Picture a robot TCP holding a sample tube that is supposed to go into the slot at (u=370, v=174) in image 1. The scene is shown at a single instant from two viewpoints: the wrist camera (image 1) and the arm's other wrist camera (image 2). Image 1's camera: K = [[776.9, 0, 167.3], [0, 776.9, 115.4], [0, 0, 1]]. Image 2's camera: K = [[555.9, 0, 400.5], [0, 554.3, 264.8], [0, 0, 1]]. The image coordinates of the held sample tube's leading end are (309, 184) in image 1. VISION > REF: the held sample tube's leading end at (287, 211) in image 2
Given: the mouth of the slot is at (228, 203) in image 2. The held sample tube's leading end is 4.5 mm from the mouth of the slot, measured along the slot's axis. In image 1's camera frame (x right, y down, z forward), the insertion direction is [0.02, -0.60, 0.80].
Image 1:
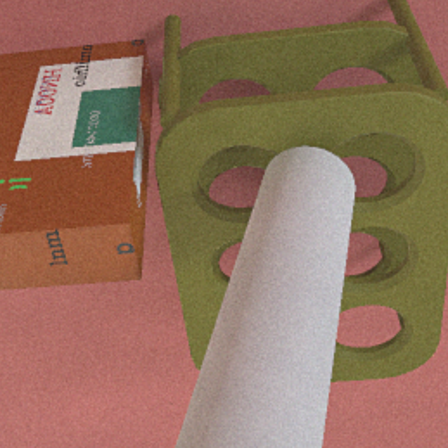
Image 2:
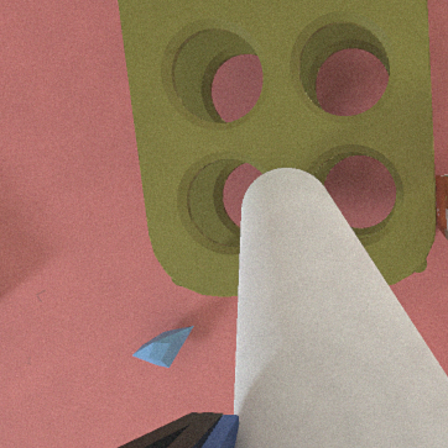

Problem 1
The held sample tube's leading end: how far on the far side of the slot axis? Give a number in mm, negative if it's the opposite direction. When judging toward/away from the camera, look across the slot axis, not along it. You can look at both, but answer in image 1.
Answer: -5
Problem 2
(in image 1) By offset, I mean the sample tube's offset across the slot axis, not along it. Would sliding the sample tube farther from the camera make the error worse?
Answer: No
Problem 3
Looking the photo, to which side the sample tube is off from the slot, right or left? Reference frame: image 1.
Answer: Left
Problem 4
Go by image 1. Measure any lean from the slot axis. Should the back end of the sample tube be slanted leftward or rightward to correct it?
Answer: It should be slanted rightward.
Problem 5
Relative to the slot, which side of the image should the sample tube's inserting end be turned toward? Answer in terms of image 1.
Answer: Left
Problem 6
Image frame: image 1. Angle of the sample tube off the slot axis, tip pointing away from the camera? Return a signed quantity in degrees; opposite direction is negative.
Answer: 13
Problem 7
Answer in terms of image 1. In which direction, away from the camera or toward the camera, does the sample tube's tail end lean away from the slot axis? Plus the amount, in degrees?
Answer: toward, 13°
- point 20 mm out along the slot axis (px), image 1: (386, 229)
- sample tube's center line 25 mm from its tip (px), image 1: (295, 242)
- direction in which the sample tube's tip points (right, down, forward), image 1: [0.27, -0.45, 0.85]
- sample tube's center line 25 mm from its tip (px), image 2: (295, 238)
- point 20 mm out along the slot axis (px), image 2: (203, 208)
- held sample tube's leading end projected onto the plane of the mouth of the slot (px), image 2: (290, 210)
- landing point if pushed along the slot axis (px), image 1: (307, 172)
